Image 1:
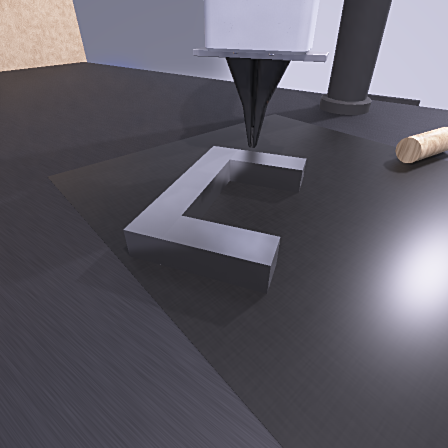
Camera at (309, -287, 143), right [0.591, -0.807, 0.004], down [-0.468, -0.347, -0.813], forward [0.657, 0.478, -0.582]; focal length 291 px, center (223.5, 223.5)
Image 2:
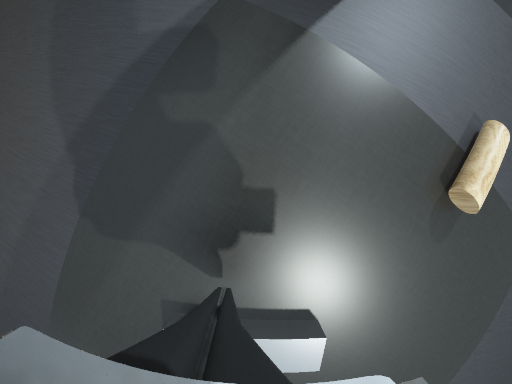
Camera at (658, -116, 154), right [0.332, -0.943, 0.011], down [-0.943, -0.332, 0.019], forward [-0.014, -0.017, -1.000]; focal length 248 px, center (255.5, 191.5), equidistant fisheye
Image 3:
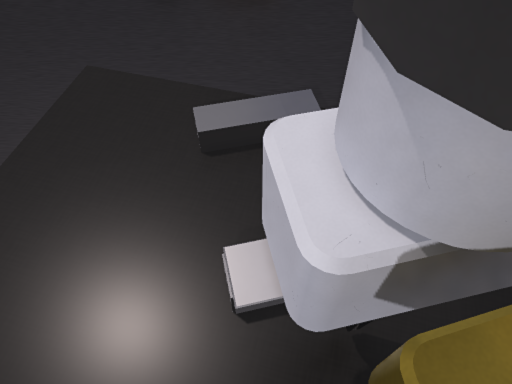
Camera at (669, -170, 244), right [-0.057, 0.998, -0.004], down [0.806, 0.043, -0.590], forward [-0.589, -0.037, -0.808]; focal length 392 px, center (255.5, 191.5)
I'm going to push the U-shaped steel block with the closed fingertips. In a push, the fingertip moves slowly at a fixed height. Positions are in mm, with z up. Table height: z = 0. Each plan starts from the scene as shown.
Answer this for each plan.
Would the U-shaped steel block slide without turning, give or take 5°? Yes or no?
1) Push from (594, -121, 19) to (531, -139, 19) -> Yes
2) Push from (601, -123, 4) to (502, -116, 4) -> No
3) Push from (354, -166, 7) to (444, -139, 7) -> No
